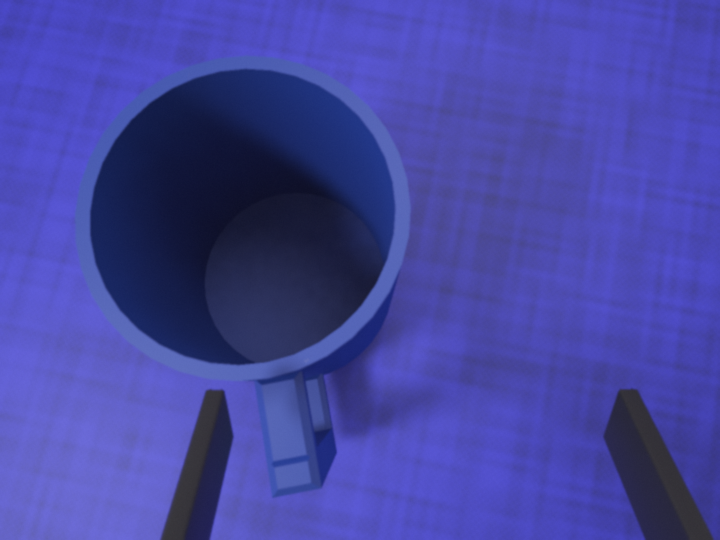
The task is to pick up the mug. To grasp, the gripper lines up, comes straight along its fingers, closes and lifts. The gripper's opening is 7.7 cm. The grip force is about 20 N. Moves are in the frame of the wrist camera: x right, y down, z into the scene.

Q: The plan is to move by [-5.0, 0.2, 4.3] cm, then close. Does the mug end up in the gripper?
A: Yes
